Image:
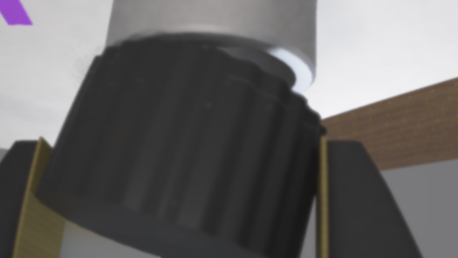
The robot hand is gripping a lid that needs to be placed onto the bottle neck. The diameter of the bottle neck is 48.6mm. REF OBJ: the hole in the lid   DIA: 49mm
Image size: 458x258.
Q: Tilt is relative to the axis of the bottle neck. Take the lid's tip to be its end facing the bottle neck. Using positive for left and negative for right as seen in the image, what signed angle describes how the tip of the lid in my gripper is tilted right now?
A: -13.9°
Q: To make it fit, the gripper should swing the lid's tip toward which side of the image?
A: Left
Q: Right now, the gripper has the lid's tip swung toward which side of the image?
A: Right
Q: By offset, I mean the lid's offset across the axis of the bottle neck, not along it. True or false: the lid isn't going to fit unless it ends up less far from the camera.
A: False
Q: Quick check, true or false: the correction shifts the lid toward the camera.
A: False
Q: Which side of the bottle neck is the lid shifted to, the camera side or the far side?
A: The camera side, 1 mm.
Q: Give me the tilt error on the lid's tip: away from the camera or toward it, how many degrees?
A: Away from the camera, 9.0°
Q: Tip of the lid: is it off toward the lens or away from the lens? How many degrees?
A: Away from the lens, 9.0°
